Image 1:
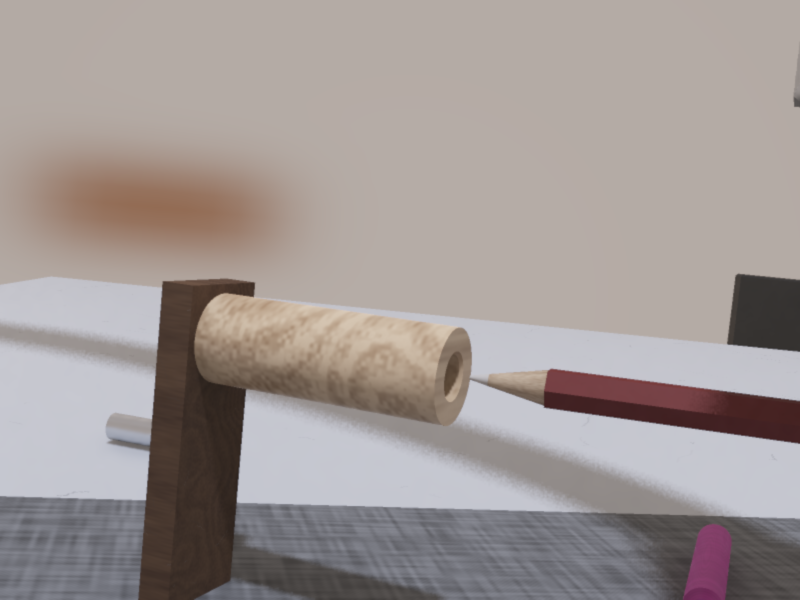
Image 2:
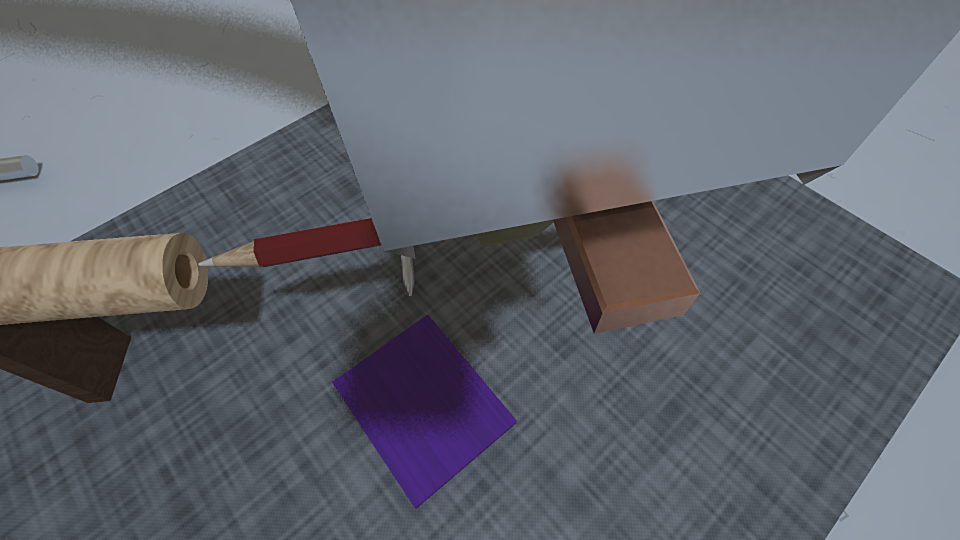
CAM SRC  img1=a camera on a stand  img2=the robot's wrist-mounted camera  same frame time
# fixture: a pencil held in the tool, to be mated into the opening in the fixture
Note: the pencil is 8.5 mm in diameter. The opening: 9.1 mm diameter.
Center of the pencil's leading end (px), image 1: [470, 377]
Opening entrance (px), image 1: [453, 376]
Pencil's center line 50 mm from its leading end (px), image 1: [726, 412]
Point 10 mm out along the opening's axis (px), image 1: [500, 384]
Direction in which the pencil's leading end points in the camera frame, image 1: [-0.95, -0.11, 0.28]
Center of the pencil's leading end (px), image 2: [199, 264]
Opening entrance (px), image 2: [187, 270]
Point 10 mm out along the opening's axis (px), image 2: [225, 267]
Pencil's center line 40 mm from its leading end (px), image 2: [349, 236]
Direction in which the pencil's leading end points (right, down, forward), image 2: [-0.98, 0.19, -0.09]
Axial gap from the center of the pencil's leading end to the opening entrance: 2.9 mm
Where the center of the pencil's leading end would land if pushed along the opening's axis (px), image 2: [188, 265]
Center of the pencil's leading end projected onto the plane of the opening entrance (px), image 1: [457, 375]

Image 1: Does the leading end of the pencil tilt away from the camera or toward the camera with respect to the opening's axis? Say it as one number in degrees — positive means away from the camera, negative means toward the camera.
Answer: -7

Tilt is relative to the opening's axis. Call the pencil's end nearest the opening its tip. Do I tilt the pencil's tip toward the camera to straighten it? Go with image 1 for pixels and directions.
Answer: No.

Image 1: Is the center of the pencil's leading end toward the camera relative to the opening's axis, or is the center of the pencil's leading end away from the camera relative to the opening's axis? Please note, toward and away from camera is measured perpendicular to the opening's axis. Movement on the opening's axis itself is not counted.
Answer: Away

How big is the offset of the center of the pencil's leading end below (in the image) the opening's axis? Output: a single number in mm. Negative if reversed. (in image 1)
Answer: -0.4

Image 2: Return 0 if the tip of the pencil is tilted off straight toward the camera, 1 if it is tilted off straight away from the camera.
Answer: 0

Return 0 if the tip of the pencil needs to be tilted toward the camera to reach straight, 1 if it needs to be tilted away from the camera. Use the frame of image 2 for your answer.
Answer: 1
